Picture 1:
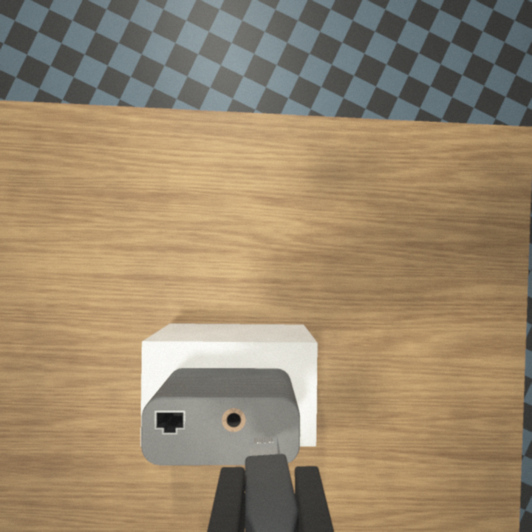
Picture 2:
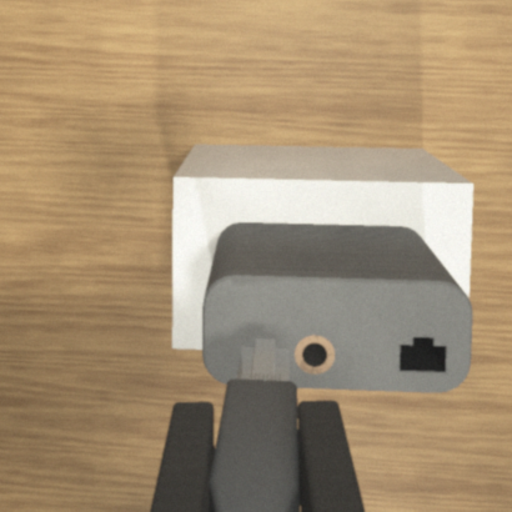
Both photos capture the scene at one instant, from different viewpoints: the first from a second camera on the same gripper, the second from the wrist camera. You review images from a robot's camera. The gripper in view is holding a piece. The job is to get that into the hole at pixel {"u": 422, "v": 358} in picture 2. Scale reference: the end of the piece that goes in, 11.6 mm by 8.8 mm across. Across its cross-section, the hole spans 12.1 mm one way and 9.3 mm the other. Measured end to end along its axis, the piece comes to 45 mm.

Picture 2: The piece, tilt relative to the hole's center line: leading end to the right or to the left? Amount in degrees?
right, 2.8°

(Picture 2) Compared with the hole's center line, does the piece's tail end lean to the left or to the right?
left

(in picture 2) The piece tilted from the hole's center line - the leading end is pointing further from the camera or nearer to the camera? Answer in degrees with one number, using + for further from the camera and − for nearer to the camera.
0.8

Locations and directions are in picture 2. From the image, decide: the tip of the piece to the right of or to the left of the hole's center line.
left

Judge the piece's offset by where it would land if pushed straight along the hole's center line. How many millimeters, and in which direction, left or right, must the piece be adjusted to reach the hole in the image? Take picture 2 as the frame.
38.7 mm, right

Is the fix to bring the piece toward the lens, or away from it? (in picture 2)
Away from the lens, 15.7 mm.

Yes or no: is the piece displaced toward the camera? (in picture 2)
Yes

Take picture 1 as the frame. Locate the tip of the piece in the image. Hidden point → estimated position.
(263, 444)

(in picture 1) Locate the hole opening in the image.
(169, 420)

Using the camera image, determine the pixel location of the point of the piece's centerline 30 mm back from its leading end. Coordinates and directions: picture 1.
(269, 504)

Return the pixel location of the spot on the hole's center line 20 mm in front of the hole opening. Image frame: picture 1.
(153, 448)

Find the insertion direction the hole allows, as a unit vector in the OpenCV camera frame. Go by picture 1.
[-0.02, 0.00, 1.00]

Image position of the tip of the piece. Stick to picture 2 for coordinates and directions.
(265, 359)

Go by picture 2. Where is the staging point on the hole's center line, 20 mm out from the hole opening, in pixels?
(451, 417)

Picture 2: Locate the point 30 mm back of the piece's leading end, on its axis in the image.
(257, 466)

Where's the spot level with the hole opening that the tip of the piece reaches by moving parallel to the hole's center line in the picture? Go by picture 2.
(265, 334)

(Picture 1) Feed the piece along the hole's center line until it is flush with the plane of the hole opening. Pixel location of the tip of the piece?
(262, 431)

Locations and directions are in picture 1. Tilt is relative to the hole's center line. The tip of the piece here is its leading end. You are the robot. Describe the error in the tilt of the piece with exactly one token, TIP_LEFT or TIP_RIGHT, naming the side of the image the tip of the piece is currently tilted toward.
TIP_LEFT
